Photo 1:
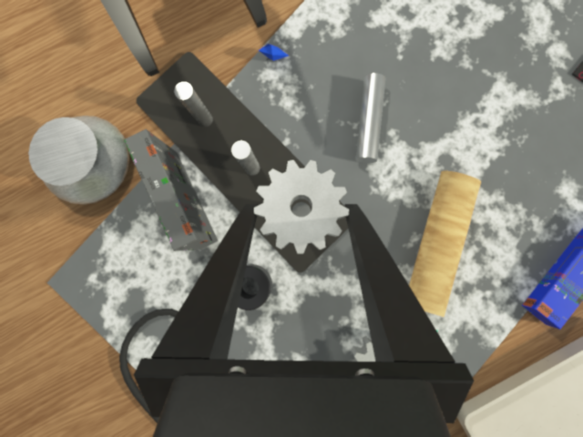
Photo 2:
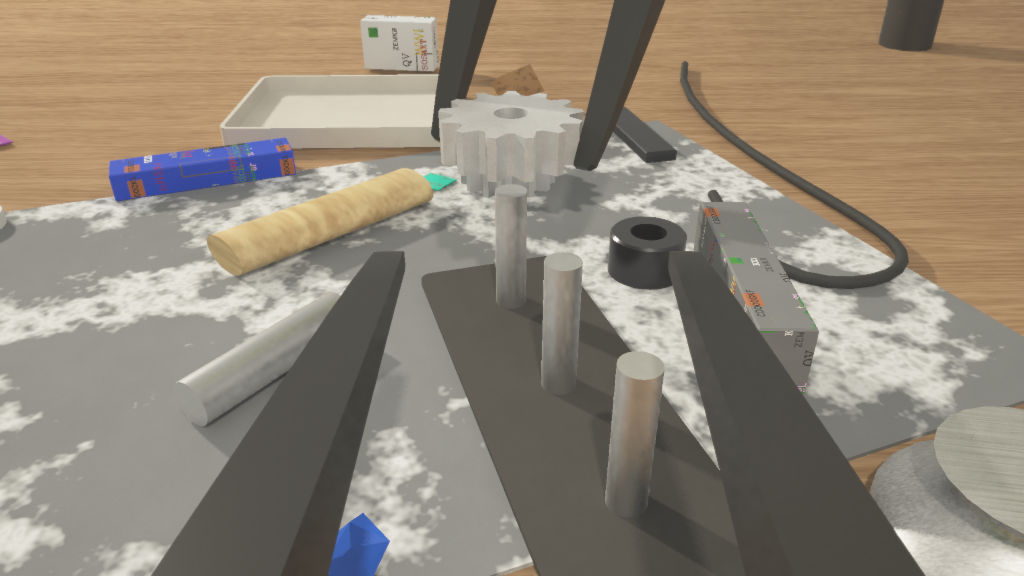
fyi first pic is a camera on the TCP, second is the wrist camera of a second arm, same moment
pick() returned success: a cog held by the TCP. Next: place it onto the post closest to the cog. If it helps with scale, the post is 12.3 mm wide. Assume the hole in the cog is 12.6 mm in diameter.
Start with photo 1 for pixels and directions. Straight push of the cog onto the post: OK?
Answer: Yes. It's lined up and straight, so push it straight on.
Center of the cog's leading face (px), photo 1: (301,209)
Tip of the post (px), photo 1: (301,211)
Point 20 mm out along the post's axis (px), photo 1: (301,207)
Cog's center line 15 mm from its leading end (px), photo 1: (301,206)
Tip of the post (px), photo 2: (511,190)
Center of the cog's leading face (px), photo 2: (511,154)
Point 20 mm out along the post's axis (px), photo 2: (511,140)
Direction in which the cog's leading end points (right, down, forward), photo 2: [0.00, 0.86, 0.52]
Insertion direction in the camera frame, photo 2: [0.00, 0.86, 0.52]
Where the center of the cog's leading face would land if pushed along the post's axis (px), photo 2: (511,190)
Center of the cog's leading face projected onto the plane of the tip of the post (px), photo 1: (301,211)
